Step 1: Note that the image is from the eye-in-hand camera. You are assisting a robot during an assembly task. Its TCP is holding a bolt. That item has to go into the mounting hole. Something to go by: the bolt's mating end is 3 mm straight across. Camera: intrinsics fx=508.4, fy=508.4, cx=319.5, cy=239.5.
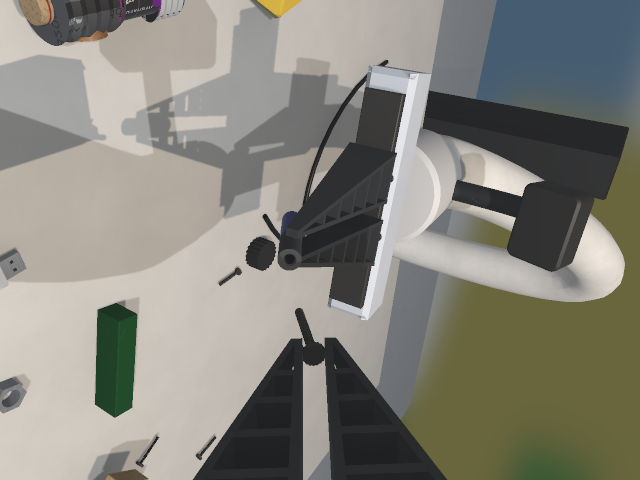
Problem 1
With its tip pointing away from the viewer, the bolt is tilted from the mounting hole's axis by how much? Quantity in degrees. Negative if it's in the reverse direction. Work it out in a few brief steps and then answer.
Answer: Tip at (298, 311)
20 mm back along its center line: (310, 344)
If it were straight, that would be at (298, 345)
The difference has a component of 1.0 px toward the viewer
At about 2.77 px/mm, that's 1.0 / 2.77 = 0.4 mm
Its tail end leans asin(0.4 / 20) = 1° that way, so its tip points away from the viewer
Final answer: 1
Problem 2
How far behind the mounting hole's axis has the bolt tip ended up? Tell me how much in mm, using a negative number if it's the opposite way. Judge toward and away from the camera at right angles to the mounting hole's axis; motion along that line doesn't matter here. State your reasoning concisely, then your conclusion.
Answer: Tip at (298, 311), mounting hole at (289, 259)
Gap along the axis ≈ 28.6 mm
Pushed straight in, it lands at (299, 273)
Its miss has a component of 13.5 px away from the viewer
Scale that way ≈ 2.31 px/mm
Offset = 13.5 / 2.31 = 5.8 mm
Final answer: 5.8
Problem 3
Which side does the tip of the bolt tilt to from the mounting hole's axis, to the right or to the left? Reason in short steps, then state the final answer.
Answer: Tip at (298, 311)
20 mm back along its center line: (310, 344)
If it were straight, that would be at (298, 345)
The difference has a component of 12.0 px to the right
At about 3.28 px/mm, that's 12.0 / 3.28 = 3.7 mm
Its tail end leans asin(3.7 / 20) = 11° that way, so its tip points to the left
Final answer: left
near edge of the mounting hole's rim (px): (289, 254)
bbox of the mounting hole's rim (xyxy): [283, 254, 294, 264]
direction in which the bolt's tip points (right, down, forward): [-0.21, -0.37, 0.90]
